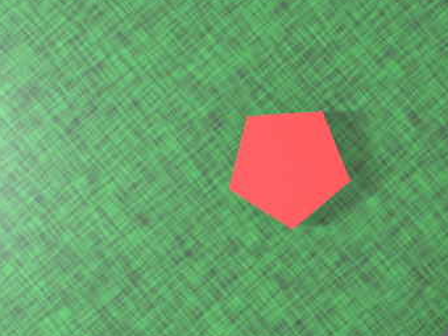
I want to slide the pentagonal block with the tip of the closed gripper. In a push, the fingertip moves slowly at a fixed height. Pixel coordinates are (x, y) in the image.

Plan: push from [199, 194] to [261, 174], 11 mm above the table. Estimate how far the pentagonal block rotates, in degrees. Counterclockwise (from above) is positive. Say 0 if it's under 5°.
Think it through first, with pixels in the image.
In the image, it goes mostly right.
The center of mass is at [287, 164].
The push's line passes through the center of mass.
Pushing right, through the center of mass, slides it with almost no turn.
Answer: 0
